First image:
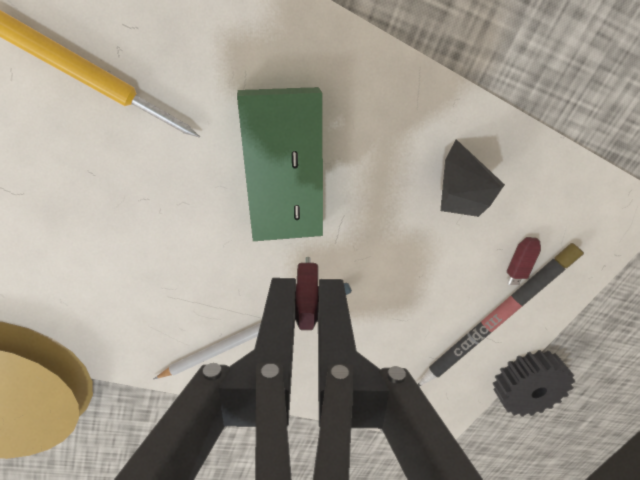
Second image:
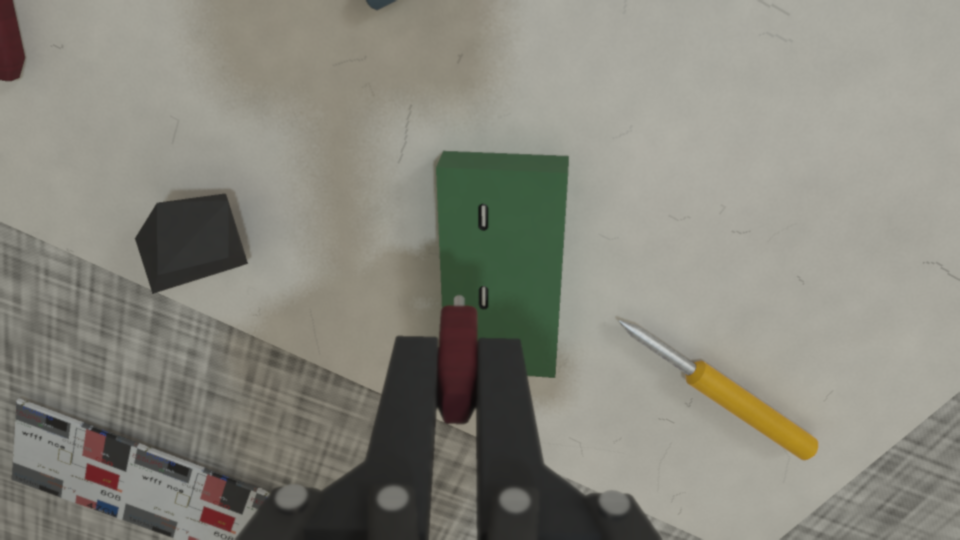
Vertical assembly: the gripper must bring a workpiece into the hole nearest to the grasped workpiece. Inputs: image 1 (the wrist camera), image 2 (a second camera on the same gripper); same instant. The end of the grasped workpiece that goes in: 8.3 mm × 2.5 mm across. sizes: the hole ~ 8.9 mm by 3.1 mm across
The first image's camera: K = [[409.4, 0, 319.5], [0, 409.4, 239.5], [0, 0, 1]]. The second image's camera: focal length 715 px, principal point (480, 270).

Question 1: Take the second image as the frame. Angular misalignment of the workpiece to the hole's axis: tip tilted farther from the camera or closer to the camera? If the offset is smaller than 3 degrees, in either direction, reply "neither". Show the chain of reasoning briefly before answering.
If it were straight, the workpiece would be seen about 36° from end-on
It's seen about 35° from end-on
Its rear end leans 36 - 35 = 1° closer to the camera, so its tip points farther from the camera
Answer: neither
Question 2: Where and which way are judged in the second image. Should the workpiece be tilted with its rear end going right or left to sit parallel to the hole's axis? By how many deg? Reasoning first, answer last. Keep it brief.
Tip at (459, 309)
30 mm back along its center line: (456, 395)
If it were straight, that would be at (437, 394)
The difference has a component of 19.2 px right
At about 5.01 px/mm, that's 19.2 / 5.01 = 3.8 mm
Its rear end leans asin(3.8 / 30) = 7° that way, so its tip points left
Answer: 7 degrees left
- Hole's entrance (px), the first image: (297, 212)
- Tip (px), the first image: (307, 264)
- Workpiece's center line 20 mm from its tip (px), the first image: (307, 295)
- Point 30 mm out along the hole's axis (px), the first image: (303, 243)
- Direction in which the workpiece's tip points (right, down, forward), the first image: [-0.01, -0.52, 0.85]
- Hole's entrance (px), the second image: (483, 217)
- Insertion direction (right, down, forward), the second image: [0.12, -0.52, 0.84]
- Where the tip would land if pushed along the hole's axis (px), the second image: (482, 217)
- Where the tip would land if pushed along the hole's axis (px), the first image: (297, 212)
